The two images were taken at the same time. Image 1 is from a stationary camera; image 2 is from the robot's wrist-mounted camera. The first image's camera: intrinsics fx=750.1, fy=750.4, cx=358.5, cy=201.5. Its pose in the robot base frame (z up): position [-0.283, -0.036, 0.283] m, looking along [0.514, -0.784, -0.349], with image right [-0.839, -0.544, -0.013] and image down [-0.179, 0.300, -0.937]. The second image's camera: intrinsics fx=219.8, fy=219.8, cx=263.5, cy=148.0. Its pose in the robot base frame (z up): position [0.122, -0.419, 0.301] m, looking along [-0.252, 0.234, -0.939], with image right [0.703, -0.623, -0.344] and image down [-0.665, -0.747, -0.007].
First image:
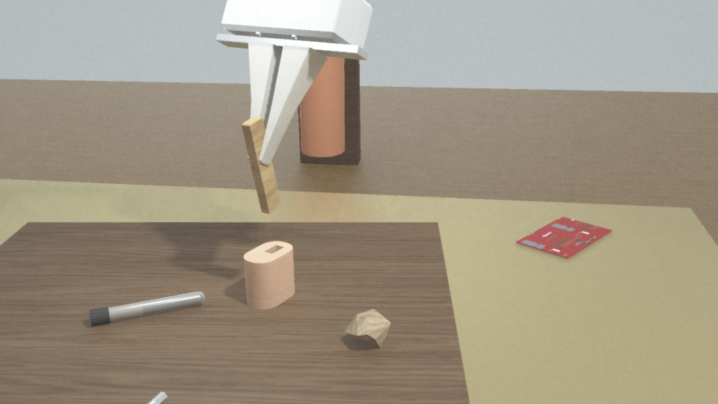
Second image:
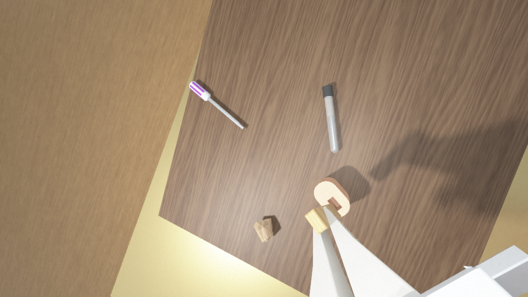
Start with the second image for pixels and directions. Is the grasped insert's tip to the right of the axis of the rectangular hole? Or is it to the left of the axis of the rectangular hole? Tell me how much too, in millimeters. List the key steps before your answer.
Leading end at (333, 212), rectangular hole at (334, 204)
Gap along the axis ≈ 34.2 mm
Pushed straight in, it lands at (334, 204)
Its miss has a component of 0.1 px left
Scale that way ≈ 0.93 px/mm
Offset = 0.1 / 0.93 = 0.1 mm
Answer: 0.1 mm left

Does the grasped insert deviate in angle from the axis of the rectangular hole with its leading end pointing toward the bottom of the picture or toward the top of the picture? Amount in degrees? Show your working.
Leading end at (333, 212)
50 mm back along its center line: (322, 217)
If it were straight, that would be at (330, 229)
The difference has a component of 10.3 px toward the top of the picture
At about 1.29 px/mm, that's 10.3 / 1.29 = 8.0 mm
Its rear end leans asin(8.0 / 50) = 9° that way, so its leading end points toward the bottom of the picture
Answer: 9 deg down

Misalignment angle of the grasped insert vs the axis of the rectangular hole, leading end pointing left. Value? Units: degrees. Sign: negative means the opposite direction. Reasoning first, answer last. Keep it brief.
Leading end at (333, 212)
50 mm back along its center line: (322, 217)
If it were straight, that would be at (330, 229)
The difference has a component of 7.2 px left
At about 1.34 px/mm, that's 7.2 / 1.34 = 5.4 mm
Its rear end leans asin(5.4 / 50) = 6° that way, so its leading end points right
Answer: -6

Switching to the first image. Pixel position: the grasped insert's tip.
(271, 209)

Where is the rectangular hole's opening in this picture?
(274, 249)

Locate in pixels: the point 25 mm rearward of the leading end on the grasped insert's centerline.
(265, 181)

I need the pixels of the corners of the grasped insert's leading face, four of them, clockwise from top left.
(263, 212), (273, 204), (280, 205), (269, 214)

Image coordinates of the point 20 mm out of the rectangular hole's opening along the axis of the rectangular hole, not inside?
(272, 226)

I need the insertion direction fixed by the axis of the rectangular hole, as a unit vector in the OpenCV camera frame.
[0.01, 0.94, 0.35]

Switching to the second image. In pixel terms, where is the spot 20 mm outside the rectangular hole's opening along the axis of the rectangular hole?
(333, 208)

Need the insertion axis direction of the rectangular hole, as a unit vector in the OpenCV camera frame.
[0.34, 0.01, 0.94]

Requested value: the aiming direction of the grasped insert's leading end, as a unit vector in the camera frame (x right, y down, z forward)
[0.44, 0.17, 0.88]

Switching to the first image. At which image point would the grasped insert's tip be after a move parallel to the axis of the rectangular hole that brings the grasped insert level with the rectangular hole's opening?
(274, 249)

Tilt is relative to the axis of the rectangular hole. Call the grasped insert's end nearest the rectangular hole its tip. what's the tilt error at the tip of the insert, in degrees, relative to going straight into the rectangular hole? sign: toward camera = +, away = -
-7°

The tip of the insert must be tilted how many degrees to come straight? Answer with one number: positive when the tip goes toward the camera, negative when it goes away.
+7°

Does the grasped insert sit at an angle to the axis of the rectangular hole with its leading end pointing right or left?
Right

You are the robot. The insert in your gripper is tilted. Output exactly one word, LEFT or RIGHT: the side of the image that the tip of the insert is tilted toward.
RIGHT
